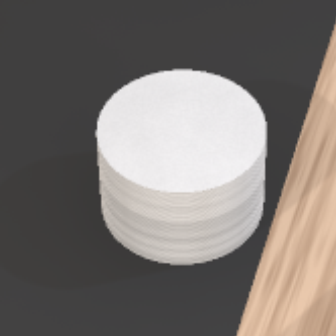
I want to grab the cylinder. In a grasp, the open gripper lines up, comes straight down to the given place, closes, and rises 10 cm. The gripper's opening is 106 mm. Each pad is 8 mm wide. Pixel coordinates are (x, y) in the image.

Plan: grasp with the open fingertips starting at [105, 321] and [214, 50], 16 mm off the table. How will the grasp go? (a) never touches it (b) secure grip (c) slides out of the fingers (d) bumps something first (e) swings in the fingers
b
